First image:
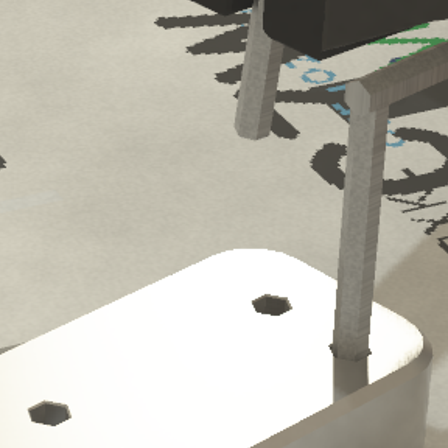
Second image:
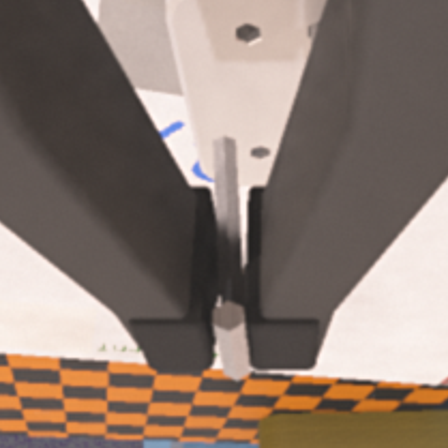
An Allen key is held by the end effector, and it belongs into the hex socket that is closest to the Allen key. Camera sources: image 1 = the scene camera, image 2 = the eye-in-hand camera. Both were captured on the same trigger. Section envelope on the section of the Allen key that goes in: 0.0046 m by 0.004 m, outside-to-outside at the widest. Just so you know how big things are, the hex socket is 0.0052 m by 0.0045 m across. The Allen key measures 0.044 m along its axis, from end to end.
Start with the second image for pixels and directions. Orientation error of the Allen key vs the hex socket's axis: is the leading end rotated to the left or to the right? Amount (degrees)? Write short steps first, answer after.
Leading end at (224, 143)
30 mm back along its center line: (232, 292)
If it were straight, that would be at (221, 298)
The difference has a component of 10.8 px to the right
At about 6.35 px/mm, that's 10.8 / 6.35 = 1.7 mm
Its back end leans asin(1.7 / 30) = 3° that way, so its leading end points to the left
Answer: left, 3 degrees
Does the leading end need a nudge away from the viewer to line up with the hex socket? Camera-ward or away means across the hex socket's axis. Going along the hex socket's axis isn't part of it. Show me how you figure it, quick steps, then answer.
The second image: leading end at (224, 143), hex socket at (247, 34)
The first image: leading end at (251, 132), hex socket at (271, 305)
Let g be the gap along the axis, d the offset away from the second image's camera, and s the offset to the right in the second image
s ≈ -4.0 mm
In the second image it looks 18.3 mm out along the axis: 0.72 g + 0.69 d + 0.01 s = 18.3
In the first image it looks 21.1 mm out along the axis: 0.85 g - 0.35 d - 0.39 s = 21.1
Solving: g = 23.7 mm, d = 1.8 mm
Answer: no
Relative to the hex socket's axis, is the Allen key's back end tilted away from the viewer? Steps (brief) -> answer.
If it were straight, the Allen key would be seen about 54° from end-on
It's seen about 50° from end-on
Its back end leans 54 - 50 = 4° toward the viewer, so its leading end points away from the viewer
Answer: no
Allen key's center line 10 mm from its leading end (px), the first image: (262, 61)
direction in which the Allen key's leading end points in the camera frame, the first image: [-0.11, 0.85, 0.51]
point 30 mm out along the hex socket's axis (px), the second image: (247, 168)
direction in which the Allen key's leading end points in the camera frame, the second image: [-0.08, -0.87, 0.48]
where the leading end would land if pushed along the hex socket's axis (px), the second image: (226, 39)
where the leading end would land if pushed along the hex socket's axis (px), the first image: (242, 295)
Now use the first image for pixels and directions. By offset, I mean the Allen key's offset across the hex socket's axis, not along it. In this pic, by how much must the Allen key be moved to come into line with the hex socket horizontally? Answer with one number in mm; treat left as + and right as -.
-3.9 mm
